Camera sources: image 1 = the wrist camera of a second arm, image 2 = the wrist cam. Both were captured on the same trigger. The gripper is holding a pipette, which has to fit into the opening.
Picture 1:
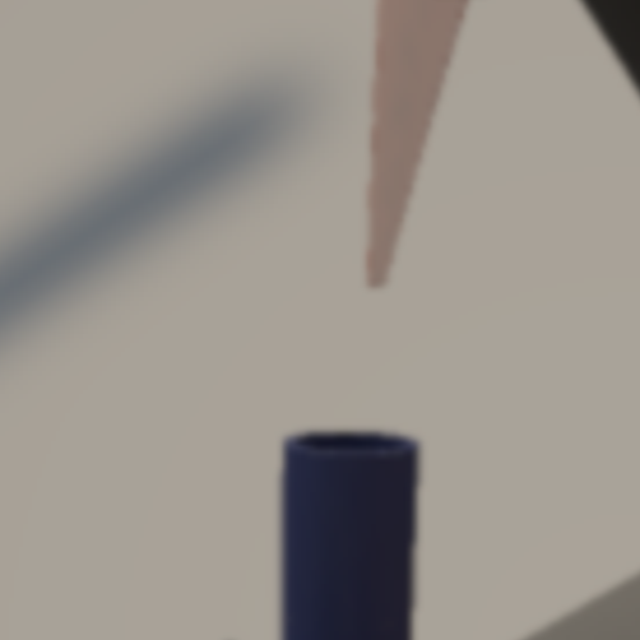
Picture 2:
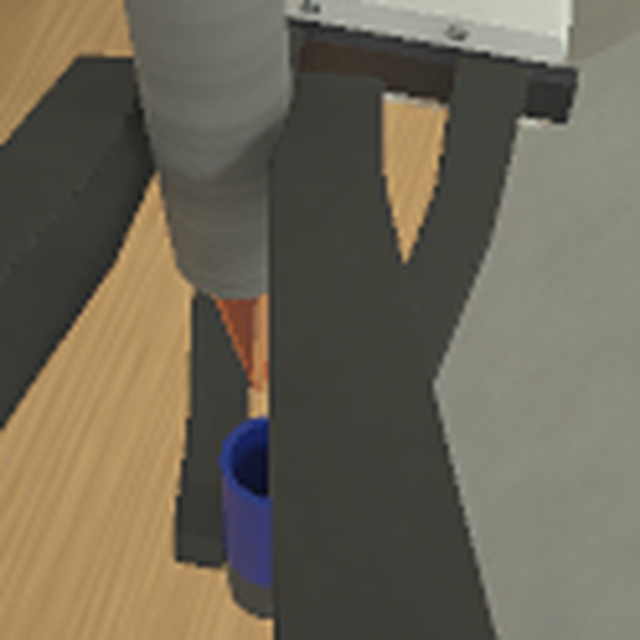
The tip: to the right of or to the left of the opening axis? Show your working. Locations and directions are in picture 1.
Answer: Tip at x=375, y=287, opening at x=351, y=441
Gap along the axis ≈ 17.0 mm
Pushed straight in, it lands at x=367, y=447
Its miss has a component of 16.8 px to the right
Scale that way ≈ 9.26 px/mm
Offset = 16.8 / 9.26 = 1.8 mm
Answer: right
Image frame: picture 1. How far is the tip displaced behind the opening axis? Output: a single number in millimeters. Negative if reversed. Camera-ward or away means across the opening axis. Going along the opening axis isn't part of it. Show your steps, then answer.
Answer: Picture 1: tip at x=375, y=287, opening at x=351, y=441
Picture 2: tip at x=259, y=386, opening at x=271, y=460
Let g be the gap along the axis, d the offset away from picture 1's camera, and s the offset to the right in picture 1
s ≈ 1.8 mm
In picture 1 it looks 16.2 mm out along the axis: 0.99 g + 0.17 d = 16.2
In picture 2 it looks 10.3 mm out along the axis: 0.43 g - 0.9 d - 0.01 s = 10.3
Solving: g = 16.9 mm, d = -3.4 mm
Answer: -3.4
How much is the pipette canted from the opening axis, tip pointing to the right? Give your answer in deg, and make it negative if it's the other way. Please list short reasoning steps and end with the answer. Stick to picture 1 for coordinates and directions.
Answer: Tip at x=375, y=287
30 mm back along its center line: x=421, y=5
If it were straight, that would be at x=396, y=3
The difference has a component of 24.8 px to the right
At about 9.79 px/mm, that's 24.8 / 9.79 = 2.5 mm
Its rear end leans asin(2.5 / 30) = 5° that way, so its tip points to the left
Answer: -5
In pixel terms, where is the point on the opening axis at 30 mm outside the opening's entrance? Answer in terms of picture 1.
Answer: x=366, y=164
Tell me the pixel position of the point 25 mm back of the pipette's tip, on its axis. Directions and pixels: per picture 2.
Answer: x=244, y=286
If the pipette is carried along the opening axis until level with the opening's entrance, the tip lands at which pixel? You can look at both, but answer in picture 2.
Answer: x=259, y=440
